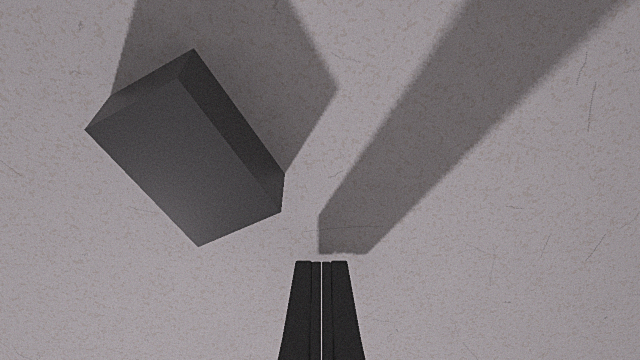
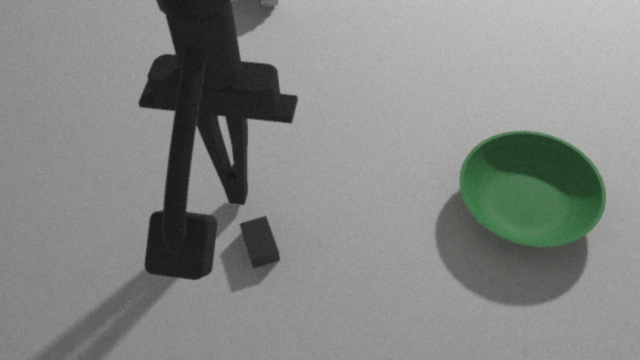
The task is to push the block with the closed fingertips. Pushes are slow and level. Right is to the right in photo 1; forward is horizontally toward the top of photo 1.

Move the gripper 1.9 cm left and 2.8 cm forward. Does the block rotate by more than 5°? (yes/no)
no
